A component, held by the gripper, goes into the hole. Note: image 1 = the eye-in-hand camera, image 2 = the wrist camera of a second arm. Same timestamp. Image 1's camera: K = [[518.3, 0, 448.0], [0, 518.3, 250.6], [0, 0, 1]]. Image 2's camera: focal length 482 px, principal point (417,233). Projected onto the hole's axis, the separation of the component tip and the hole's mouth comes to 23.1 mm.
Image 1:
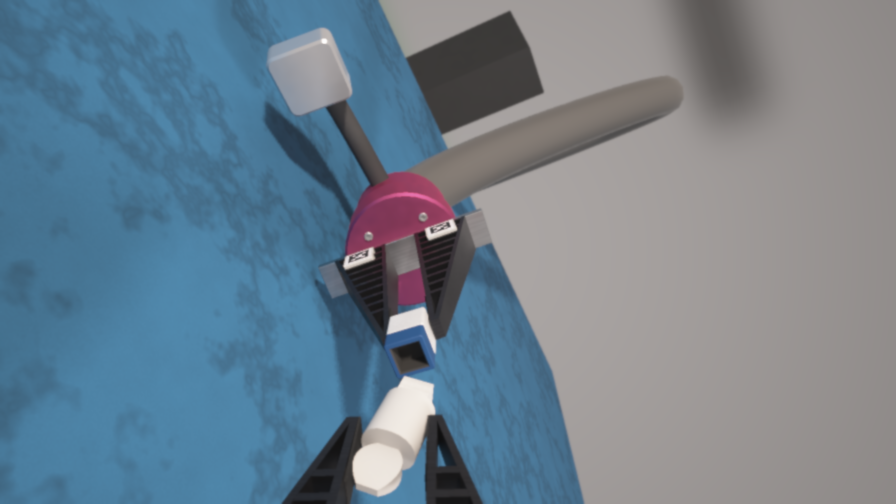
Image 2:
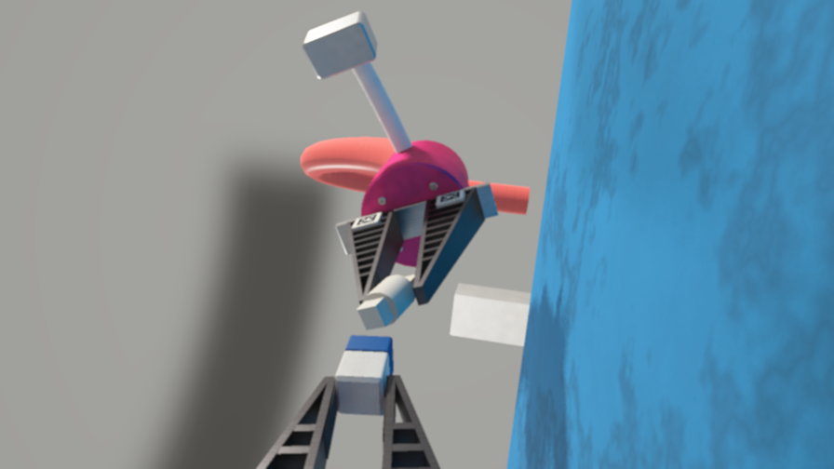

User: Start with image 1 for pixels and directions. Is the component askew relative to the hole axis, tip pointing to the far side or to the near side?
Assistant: near side

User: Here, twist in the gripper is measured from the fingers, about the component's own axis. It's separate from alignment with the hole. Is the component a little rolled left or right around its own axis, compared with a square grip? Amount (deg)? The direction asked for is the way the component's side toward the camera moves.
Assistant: right, 6 degrees

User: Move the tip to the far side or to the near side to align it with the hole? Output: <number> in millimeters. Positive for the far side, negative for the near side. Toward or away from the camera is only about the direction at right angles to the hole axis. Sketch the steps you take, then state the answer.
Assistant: Image 1: tip at (418,391), hole at (409,357)
Image 2: tip at (370,318), hole at (372,353)
Let g be the gap along the axis, d the offset away from image 1's camera, and s the offset to the right in image 1
s ≈ 4.2 mm
In image 1 it looks 10.6 mm out along the axis: 0.54 g + 0.84 d - 0.02 s = 10.6
In image 2 it looks 13.1 mm out along the axis: 0.61 g - 0.6 d - 0.52 s = 13.1
Solving: g = 23.0 mm, d = -2.1 mm
Answer: 2.1

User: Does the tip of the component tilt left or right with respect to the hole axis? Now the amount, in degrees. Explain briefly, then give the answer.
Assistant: Tip at (418,391)
30 mm back along its center line: (381,462)
If it were straight, that would be at (413,456)
The difference has a component of 32.0 px left
At about 3.56 px/mm, that's 32.0 / 3.56 = 9.0 mm
Its back end leans asin(9.0 / 30) = 17° that way, so its tip points right
Answer: right, 17 degrees

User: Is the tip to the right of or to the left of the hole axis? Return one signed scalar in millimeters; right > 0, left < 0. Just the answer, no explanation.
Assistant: 4.2

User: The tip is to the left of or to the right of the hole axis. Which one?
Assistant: right

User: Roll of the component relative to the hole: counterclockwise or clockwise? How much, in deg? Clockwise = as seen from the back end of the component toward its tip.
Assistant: clockwise, 24 degrees

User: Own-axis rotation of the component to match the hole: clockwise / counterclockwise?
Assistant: counterclockwise
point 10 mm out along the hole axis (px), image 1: (407,373)
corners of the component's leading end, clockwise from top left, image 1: (405,376), (433,384), (431,406), (404,398)
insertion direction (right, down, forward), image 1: [-0.01, -0.36, 0.93]
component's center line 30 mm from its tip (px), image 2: (403,286)
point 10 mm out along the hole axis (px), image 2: (377,337)
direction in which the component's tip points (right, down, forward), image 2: [-0.42, 0.34, -0.84]
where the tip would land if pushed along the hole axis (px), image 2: (359,352)
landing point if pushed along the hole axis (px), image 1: (421,353)
